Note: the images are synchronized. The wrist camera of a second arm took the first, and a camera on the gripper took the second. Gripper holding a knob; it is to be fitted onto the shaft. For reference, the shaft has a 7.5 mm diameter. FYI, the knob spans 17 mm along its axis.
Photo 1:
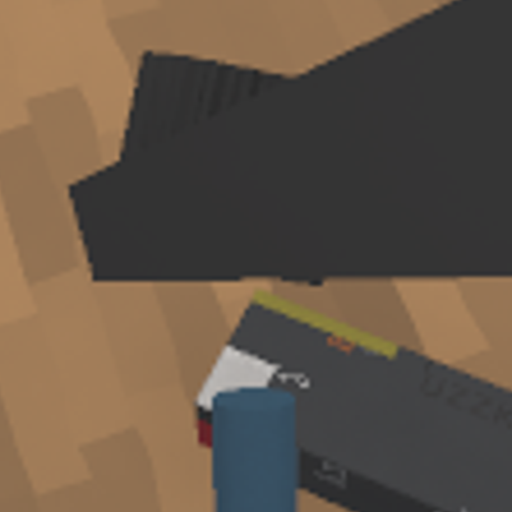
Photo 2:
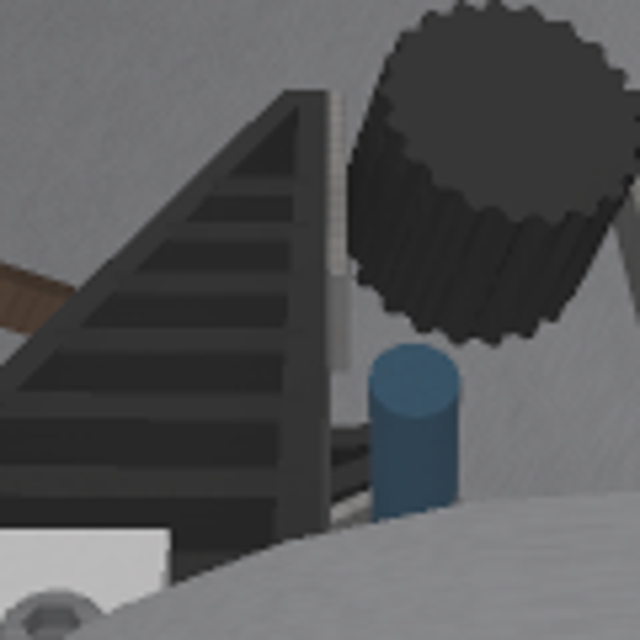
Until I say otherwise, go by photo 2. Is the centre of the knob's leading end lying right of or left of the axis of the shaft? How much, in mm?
Right, 3.4 mm

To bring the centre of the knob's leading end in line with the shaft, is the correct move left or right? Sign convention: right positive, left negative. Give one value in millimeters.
-3.4

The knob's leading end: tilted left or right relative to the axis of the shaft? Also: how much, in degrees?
Left, 13°

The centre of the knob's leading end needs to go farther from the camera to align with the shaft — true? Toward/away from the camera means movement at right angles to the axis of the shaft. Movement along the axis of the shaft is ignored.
No

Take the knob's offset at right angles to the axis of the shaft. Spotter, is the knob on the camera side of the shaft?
No

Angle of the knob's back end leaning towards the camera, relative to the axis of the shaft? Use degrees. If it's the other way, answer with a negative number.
9

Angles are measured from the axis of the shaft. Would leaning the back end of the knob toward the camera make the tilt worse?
Yes
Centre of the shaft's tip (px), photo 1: (253, 398)
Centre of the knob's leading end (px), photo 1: (211, 260)
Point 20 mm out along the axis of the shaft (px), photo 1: (249, 178)
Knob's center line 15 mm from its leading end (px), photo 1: (247, 101)
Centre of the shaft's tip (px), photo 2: (414, 379)
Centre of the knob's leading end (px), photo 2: (459, 232)
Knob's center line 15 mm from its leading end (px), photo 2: (506, 124)
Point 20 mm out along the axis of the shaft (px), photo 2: (416, 207)
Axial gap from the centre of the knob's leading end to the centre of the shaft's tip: 11.6 mm
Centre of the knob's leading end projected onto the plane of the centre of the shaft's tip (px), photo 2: (456, 329)
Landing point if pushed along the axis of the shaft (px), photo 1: (214, 383)
